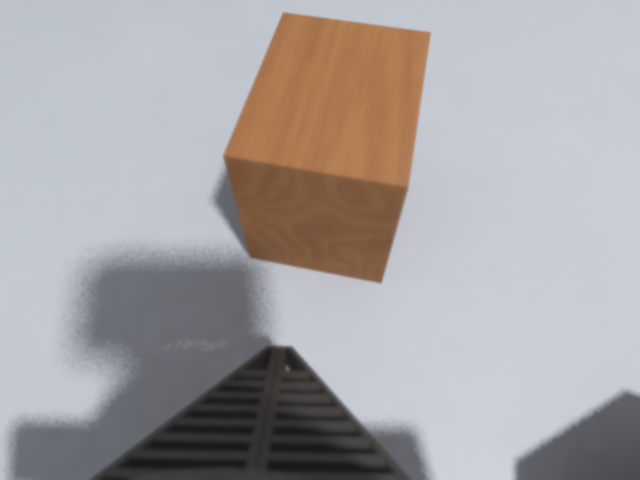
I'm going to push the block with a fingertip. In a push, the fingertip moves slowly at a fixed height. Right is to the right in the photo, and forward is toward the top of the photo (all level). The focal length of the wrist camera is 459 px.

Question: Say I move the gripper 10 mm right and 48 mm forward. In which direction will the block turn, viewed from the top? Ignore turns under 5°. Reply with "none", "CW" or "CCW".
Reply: none

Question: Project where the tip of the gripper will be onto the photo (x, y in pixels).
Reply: (320, 197)
